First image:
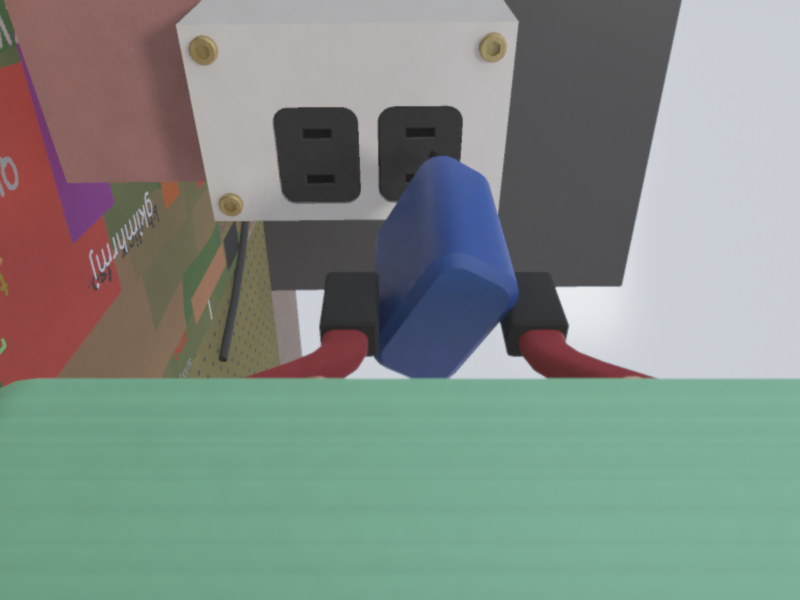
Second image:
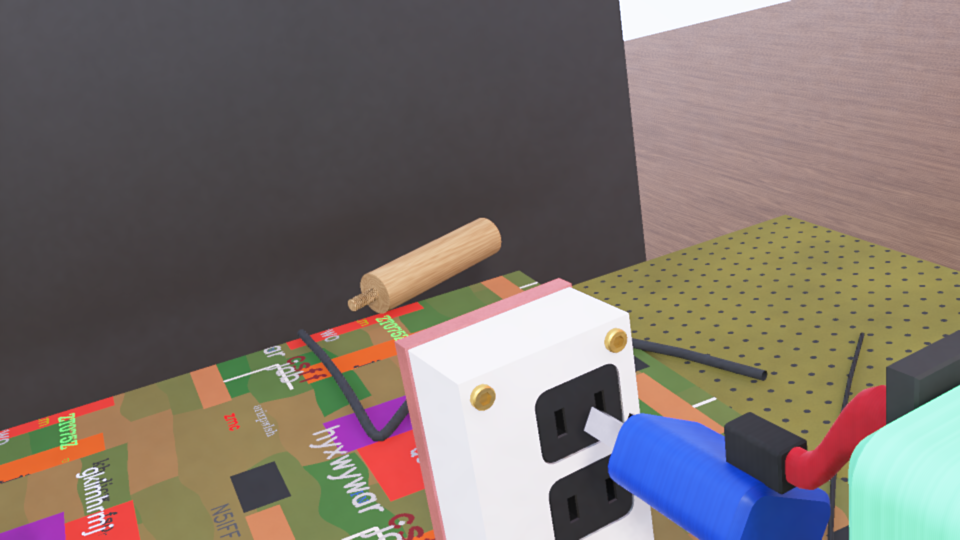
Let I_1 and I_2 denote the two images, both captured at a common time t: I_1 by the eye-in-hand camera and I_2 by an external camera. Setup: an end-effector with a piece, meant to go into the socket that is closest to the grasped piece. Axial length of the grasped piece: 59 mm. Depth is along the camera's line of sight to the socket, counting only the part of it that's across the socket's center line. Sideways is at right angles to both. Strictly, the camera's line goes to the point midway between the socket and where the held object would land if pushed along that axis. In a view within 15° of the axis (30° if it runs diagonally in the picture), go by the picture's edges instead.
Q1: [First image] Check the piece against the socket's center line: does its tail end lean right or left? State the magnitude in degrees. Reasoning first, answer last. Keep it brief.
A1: Tip at [427, 178]
50 mm back along its center line: [440, 298]
If it were straight, that would be at [442, 298]
The difference has a component of 2.7 px left
At about 5.4 px/mm, that's 2.7 / 5.4 = 0.5 mm
Its tail end leans asin(0.5 / 50) = 1° that way, so its tip points right
=> 1° left
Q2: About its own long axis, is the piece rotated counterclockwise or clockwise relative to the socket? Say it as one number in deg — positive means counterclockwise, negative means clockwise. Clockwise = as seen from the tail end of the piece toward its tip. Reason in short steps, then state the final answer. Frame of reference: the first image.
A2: Across its tip, its midline runs from [416, 172] to [438, 184]
Matched to the socket, that would run from [414, 178] to [440, 178]
So it's rolled about 30° clockwise
=> -30
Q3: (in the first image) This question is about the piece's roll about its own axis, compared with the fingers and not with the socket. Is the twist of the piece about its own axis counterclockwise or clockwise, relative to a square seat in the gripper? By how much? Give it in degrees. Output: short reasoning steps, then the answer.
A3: Across its tip, its midline runs from [416, 172] to [438, 184]
Square in the fingers, that would run from [414, 178] to [440, 178]
So it's rolled about 30° clockwise
=> 30° clockwise
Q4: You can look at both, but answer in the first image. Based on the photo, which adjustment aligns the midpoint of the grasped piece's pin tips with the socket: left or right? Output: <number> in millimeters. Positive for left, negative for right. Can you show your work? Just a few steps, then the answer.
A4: Tip at [427, 178], socket at [419, 156]
Gap along the axis ≈ 10.2 mm
Pushed straight in, it lands at [425, 161]
Its miss has a component of 5.1 px right
Scale that way ≈ 3.83 px/mm
Offset = 5.1 / 3.83 = 1.3 mm
=> 1.3
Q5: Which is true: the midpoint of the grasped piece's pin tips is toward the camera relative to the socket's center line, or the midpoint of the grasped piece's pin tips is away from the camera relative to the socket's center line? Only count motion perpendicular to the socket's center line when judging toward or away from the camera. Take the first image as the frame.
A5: Away
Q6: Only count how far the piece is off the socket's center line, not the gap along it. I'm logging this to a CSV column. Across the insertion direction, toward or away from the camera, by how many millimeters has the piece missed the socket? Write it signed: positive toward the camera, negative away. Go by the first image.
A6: -1.5
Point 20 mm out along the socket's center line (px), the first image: [423, 192]
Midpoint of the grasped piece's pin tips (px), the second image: [608, 421]
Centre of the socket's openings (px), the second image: [580, 413]
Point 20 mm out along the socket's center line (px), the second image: [629, 443]
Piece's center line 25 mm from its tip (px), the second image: [674, 461]
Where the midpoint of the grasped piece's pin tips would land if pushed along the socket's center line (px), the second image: [584, 406]
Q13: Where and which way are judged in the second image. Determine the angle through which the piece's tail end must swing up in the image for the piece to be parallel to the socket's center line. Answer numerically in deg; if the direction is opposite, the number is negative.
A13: 0
